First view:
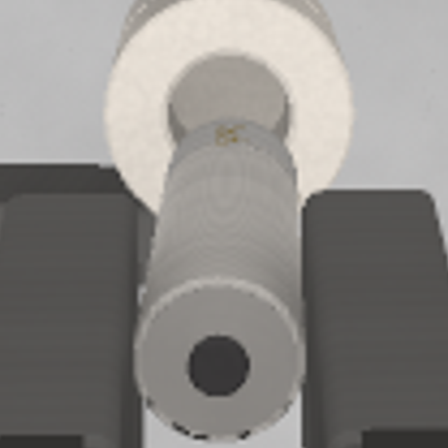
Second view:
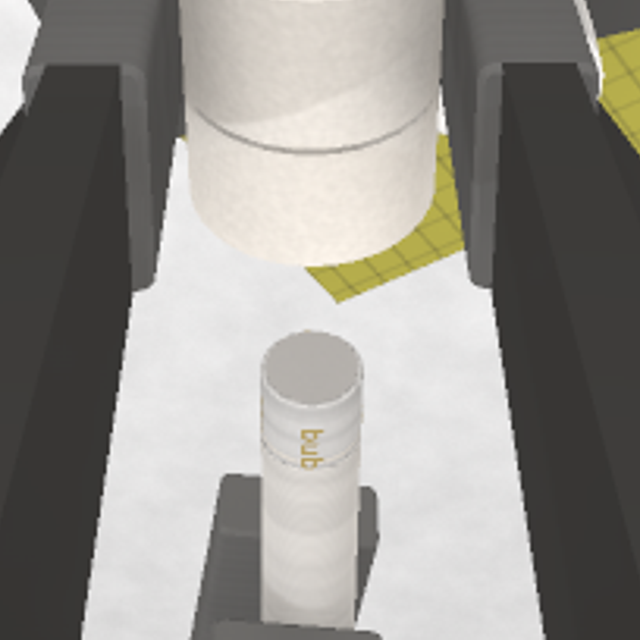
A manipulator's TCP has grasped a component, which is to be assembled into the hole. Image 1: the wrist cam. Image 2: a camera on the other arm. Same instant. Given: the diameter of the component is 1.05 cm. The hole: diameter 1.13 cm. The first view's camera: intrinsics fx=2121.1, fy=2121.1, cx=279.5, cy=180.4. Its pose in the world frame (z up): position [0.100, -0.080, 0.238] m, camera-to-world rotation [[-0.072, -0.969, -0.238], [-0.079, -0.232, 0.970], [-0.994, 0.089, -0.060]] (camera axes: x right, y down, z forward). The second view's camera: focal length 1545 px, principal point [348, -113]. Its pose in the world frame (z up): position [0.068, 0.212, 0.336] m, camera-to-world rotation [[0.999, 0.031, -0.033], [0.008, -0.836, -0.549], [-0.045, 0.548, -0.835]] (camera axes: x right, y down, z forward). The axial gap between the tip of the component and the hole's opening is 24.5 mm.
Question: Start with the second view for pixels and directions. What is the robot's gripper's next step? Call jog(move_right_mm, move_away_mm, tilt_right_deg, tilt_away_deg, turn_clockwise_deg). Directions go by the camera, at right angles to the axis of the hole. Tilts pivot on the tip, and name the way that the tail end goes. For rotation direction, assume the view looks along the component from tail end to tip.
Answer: jog(0.1, 0.0, 1, 2, 0)
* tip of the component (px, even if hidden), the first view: [232, 180]
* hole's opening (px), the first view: [229, 116]
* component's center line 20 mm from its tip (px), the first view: [227, 250]
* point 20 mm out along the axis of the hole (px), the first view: [231, 167]
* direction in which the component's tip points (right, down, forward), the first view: [0.00, -0.25, 0.97]
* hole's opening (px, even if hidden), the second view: [312, 181]
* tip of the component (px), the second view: [312, 365]
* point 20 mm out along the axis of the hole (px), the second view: [312, 334]
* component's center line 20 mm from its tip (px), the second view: [310, 500]
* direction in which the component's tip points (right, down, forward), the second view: [0.02, -0.87, -0.48]
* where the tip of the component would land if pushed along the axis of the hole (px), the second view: [311, 181]
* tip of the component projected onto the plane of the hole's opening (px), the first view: [229, 117]
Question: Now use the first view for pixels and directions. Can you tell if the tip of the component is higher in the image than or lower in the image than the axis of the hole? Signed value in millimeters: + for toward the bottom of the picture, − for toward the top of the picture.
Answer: 0.1
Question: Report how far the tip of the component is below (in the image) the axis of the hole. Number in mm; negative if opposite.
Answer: 0.1
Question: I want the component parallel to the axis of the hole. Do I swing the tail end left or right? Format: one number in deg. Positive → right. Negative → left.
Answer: 2
